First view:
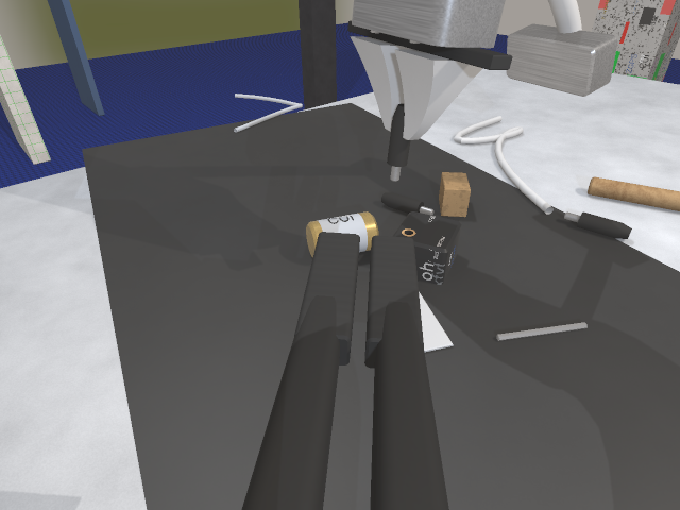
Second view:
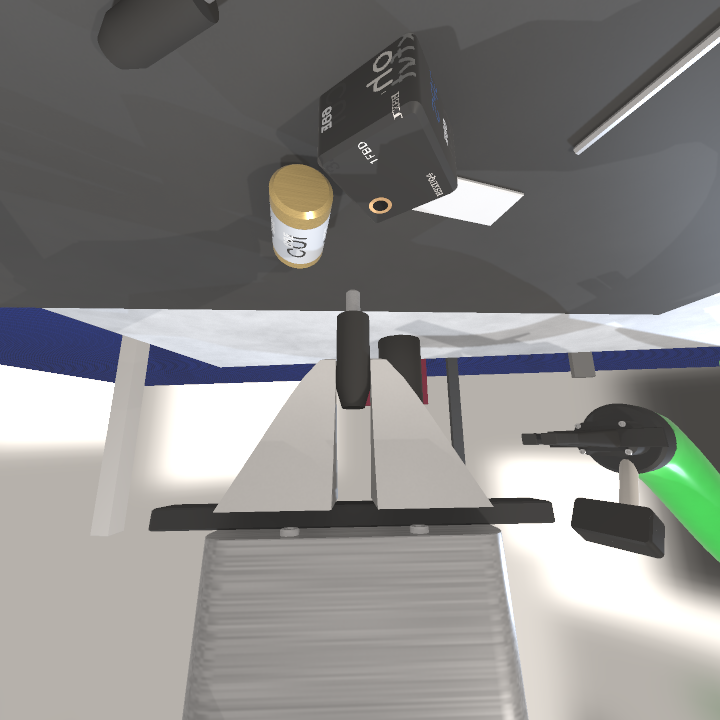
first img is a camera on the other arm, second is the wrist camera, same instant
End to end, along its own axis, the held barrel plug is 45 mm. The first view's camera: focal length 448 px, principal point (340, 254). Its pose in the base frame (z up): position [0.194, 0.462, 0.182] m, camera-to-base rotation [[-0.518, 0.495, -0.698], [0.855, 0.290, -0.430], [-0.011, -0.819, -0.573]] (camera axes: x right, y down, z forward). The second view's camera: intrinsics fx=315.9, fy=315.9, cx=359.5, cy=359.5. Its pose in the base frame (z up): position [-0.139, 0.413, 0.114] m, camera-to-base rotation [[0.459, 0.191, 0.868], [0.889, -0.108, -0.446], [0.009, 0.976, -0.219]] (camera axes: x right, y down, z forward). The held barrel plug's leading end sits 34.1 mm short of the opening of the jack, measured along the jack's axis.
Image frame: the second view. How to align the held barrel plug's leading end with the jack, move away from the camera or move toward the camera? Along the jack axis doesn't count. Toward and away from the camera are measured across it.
toward

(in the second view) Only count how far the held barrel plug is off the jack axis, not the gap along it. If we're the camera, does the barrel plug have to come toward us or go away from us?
toward us

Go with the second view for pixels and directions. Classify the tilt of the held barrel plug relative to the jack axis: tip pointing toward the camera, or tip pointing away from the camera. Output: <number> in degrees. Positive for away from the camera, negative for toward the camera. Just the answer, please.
5

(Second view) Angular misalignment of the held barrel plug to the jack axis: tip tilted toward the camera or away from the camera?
away

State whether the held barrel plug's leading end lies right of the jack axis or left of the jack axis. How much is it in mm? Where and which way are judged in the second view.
left, 11.2 mm
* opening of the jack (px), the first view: (408, 232)
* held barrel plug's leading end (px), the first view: (394, 180)
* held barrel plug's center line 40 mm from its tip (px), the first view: (403, 114)
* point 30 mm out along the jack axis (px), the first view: (412, 190)
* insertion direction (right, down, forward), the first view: [0.01, 0.82, 0.57]
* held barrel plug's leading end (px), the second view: (353, 292)
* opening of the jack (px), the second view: (380, 205)
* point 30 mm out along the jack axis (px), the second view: (382, 275)
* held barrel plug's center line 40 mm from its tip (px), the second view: (353, 393)
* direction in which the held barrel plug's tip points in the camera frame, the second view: [-0.01, -0.95, 0.31]
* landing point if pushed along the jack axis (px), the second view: (352, 215)
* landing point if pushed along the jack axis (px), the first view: (391, 227)

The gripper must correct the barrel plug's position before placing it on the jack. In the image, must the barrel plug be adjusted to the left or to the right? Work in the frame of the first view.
To the right

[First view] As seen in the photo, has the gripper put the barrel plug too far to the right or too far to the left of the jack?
It has put it too far to the left.
